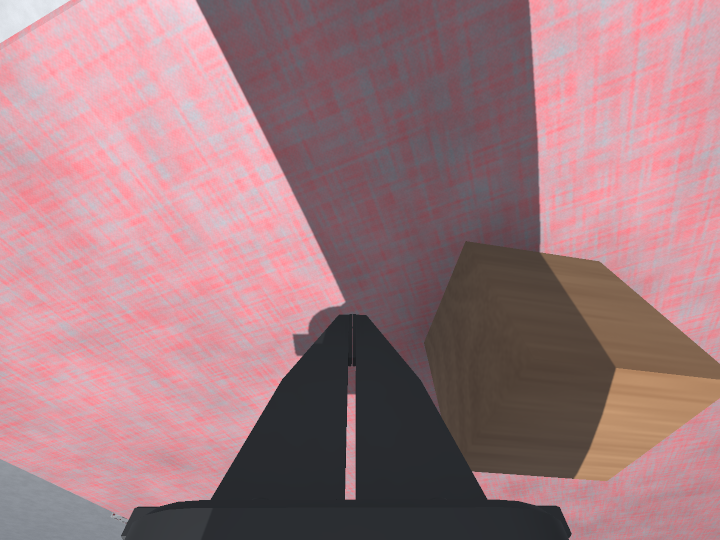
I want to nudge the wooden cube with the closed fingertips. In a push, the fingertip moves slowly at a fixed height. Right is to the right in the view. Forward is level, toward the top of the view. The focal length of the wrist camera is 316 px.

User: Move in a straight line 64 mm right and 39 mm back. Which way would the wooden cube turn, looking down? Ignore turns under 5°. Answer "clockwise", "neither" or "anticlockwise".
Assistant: anticlockwise

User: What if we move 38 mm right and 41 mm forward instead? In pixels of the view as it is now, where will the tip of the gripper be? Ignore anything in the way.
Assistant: (458, 231)

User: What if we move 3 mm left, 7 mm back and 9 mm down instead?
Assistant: (346, 317)
